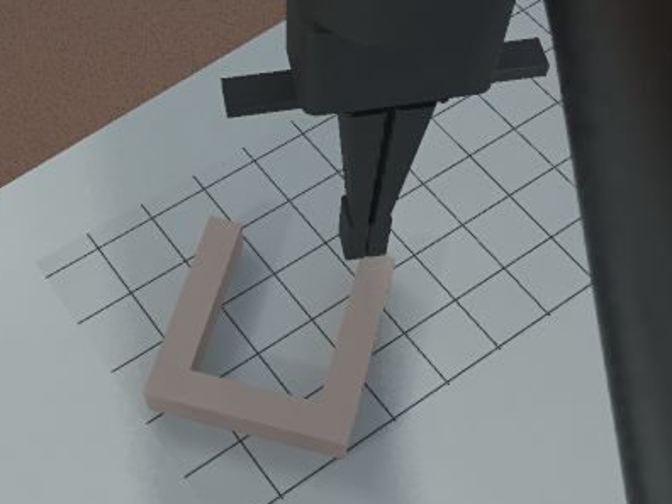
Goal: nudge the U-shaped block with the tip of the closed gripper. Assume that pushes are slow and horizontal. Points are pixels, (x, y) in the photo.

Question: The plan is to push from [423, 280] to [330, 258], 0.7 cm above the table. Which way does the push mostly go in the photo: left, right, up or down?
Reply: left

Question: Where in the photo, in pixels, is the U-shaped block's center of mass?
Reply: [268, 350]

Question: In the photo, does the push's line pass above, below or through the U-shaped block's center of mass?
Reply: Above it

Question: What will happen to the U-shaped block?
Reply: It slides, and turns counterclockwise by about 20° (seen from above).
